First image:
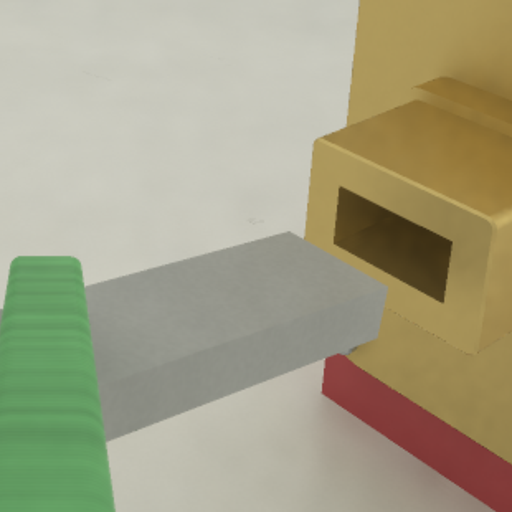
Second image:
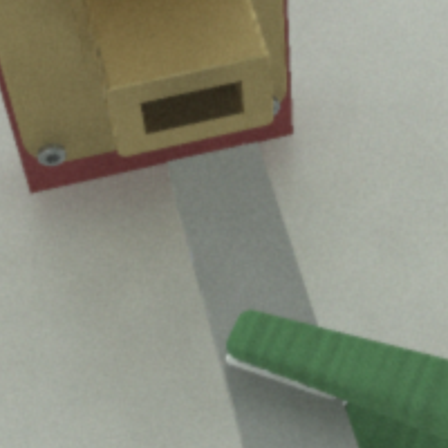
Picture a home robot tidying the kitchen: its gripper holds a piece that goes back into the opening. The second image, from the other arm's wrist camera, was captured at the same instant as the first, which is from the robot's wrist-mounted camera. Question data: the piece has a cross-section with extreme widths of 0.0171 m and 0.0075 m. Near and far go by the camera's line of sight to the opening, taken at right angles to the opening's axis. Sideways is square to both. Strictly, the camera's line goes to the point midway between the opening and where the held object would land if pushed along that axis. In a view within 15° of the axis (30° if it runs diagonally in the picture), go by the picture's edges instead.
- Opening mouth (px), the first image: [389, 242]
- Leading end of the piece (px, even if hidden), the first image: [335, 281]
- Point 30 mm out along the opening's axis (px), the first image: [242, 316]
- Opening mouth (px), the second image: [193, 107]
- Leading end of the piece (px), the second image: [213, 162]
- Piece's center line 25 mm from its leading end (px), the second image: [243, 261]
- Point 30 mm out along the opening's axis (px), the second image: [230, 235]
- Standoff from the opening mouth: 13 mm
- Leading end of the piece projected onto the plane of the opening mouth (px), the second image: [198, 110]
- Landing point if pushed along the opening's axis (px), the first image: [394, 251]

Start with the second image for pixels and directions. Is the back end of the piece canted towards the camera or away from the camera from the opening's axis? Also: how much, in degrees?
8 degrees towards

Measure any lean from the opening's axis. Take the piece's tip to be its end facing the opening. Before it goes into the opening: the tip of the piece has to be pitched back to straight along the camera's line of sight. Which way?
Toward the lens

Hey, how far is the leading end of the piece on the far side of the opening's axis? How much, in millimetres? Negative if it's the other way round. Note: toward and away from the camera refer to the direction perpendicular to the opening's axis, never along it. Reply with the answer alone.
1
